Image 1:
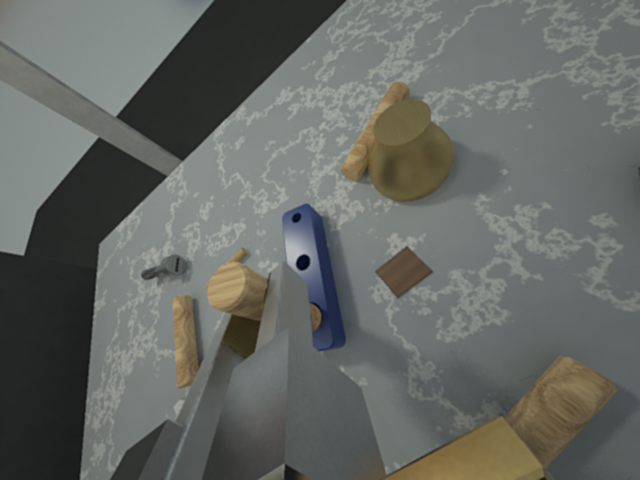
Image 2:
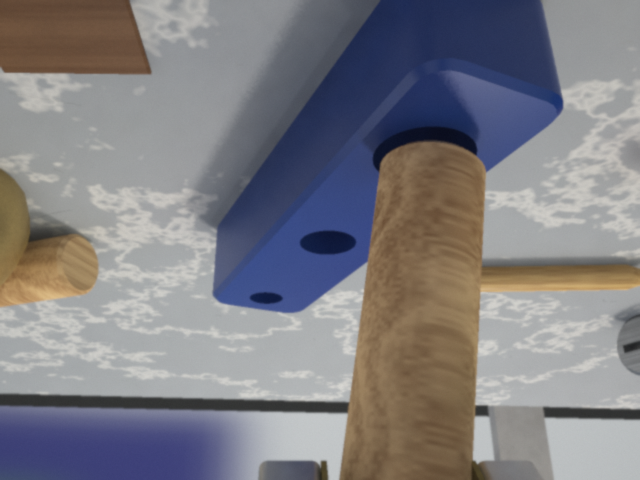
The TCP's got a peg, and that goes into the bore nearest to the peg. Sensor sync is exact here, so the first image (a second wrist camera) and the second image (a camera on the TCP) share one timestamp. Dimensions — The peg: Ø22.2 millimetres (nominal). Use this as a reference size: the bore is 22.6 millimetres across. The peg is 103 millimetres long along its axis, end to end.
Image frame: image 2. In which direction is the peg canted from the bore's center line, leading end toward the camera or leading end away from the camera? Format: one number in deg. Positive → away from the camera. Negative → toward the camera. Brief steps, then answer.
If it were straight, the peg would be seen about 59° from end-on
It's seen about 57° from end-on
Its rear end leans 59 - 57 = 2° toward the camera, so its leading end points away from the camera
Answer: 2

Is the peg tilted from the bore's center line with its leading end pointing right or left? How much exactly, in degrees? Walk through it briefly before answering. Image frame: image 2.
Leading end at [432, 167]
50 mm back along its center line: [411, 401]
If it were straight, that would be at [456, 405]
The difference has a component of 43.7 px left
At about 5.65 px/mm, that's 43.7 / 5.65 = 7.7 mm
Its rear end leans asin(7.7 / 50) = 9° that way, so its leading end points right
Answer: 9 deg right

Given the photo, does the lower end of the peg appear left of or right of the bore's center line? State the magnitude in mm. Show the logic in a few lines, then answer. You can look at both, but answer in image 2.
Leading end at [432, 167], bore at [424, 157]
Gap along the axis ≈ 3.5 mm
Pushed straight in, it lands at [431, 153]
Its miss has a component of 7.2 px right
Scale that way ≈ 4.69 px/mm
Offset = 7.2 / 4.69 = 1.5 mm
Answer: 1.5 mm right
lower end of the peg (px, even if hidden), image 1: [308, 318]
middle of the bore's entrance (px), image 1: [310, 316]
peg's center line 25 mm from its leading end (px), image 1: [296, 313]
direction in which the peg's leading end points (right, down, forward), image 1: [0.34, 0.40, 0.85]
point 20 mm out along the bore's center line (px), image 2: [432, 239]
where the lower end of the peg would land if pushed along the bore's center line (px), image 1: [310, 318]

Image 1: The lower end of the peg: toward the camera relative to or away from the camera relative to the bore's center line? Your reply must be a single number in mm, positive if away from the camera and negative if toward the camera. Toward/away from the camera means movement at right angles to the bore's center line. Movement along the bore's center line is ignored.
0.0
